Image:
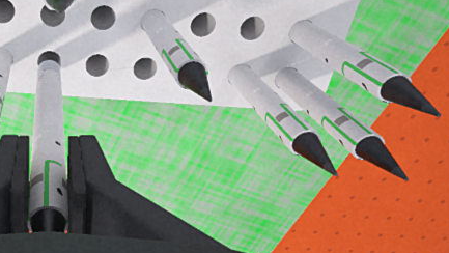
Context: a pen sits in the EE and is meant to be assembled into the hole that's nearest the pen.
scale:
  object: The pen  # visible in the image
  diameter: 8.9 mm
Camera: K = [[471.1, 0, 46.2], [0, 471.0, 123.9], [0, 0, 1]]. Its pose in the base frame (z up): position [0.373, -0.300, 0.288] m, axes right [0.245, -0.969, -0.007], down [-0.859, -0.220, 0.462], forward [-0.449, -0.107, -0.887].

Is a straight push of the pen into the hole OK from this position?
No. Move the pen 1 mm closer to the camera. Then slide it straight in.
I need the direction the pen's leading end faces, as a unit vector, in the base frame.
[0.00, 0.00, -1.00]
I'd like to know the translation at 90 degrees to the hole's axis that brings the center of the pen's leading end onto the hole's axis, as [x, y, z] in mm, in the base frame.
[0.9, 0.1, 0.0]
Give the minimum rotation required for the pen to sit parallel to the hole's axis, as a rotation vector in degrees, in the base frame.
[0, 0, 0]
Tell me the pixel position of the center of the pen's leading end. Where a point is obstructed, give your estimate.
(49, 70)
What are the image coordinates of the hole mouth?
(49, 62)
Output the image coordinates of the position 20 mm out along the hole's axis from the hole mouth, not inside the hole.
(49, 81)
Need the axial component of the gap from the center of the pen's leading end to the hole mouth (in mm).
6 mm
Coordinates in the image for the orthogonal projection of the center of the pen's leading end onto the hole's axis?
(49, 68)
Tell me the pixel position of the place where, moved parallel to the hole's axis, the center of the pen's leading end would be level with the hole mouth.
(49, 64)
